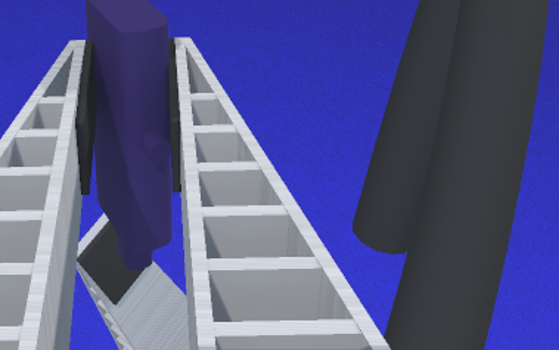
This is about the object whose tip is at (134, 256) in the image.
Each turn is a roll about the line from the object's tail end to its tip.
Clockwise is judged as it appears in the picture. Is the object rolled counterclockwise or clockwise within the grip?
counterclockwise
